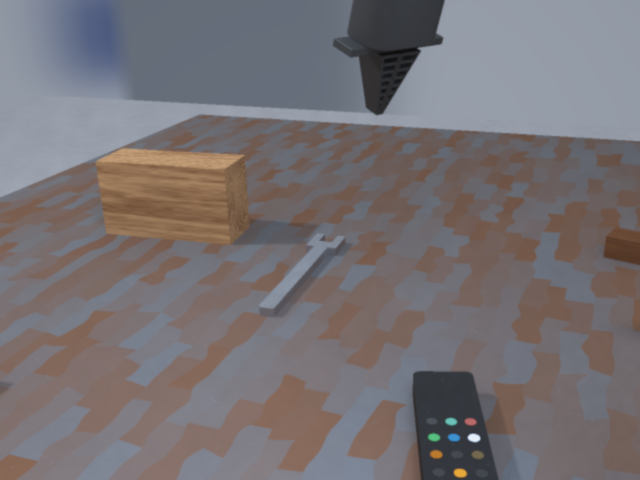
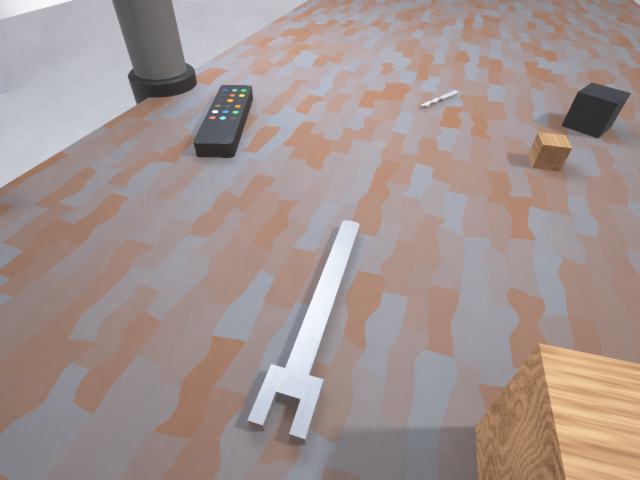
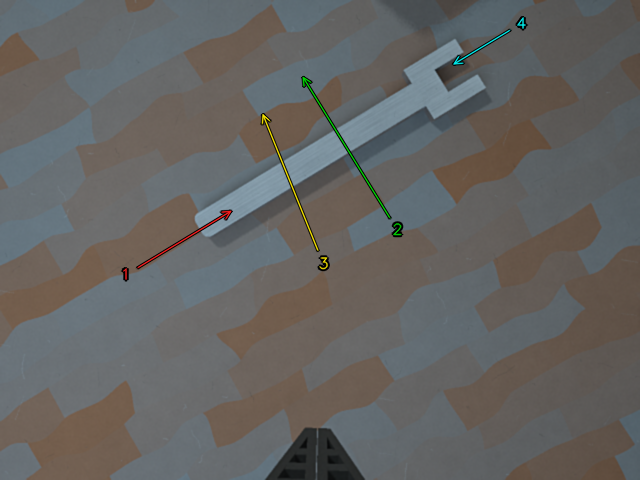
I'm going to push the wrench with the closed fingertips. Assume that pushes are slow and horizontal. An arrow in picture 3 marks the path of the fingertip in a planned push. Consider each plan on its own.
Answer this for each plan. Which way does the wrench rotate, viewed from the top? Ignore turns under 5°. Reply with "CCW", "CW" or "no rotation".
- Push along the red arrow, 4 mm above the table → no rotation
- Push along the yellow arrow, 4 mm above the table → CW
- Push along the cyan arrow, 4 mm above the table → no rotation
